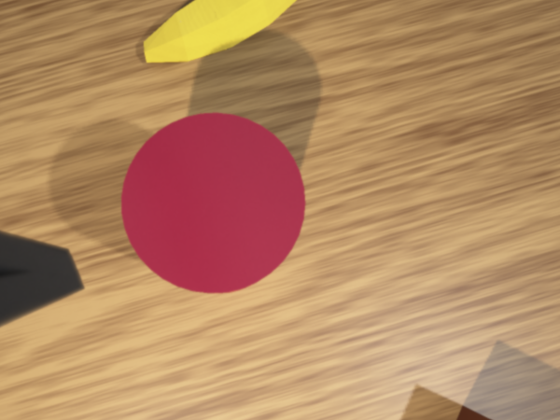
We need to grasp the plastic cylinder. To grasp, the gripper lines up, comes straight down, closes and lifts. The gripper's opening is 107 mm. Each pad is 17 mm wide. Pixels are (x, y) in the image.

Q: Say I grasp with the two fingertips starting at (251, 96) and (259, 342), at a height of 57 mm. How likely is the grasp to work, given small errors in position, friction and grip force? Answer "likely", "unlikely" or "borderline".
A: likely
